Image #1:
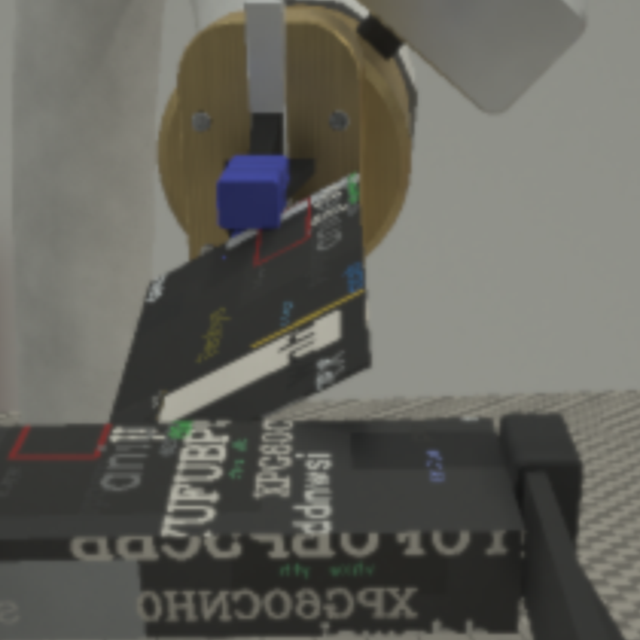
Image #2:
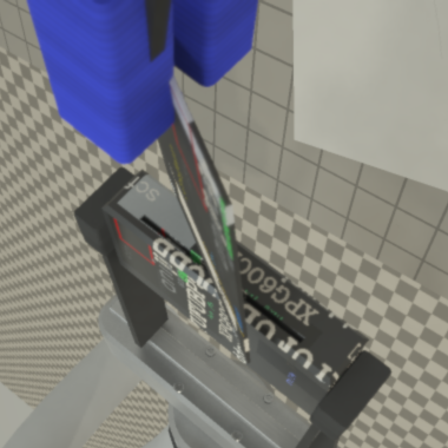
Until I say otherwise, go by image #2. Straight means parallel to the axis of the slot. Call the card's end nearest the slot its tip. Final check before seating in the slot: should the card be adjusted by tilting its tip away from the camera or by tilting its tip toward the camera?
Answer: It should be adjusted by tilting its tip 4.6° toward the camera.

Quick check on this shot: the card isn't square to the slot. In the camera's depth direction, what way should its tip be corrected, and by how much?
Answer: Toward the camera, 4.6°

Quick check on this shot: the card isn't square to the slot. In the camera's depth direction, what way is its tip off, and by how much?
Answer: Away from the camera, 4.6°

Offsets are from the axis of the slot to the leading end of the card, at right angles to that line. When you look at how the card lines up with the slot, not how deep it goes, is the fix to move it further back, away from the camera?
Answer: No

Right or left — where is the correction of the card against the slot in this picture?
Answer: Right

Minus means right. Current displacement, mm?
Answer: 3 mm

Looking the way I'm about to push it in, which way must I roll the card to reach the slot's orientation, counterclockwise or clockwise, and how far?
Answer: Counterclockwise, 28.0°.

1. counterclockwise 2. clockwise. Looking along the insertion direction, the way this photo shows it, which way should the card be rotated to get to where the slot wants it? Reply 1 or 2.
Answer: 1

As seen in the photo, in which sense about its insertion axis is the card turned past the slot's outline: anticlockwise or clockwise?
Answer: clockwise

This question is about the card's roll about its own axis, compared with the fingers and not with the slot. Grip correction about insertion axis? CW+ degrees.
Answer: -28.1°

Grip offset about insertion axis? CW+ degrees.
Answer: +28.1°

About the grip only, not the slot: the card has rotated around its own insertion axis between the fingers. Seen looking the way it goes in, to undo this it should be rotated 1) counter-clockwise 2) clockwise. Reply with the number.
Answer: 1

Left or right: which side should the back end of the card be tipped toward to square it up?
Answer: Right

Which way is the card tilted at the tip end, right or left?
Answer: Right
